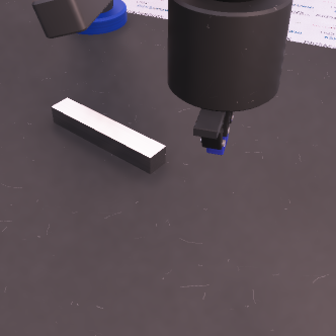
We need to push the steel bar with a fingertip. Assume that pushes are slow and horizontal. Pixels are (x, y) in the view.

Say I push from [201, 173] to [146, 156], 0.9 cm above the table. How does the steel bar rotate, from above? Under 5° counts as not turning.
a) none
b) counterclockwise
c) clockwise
a
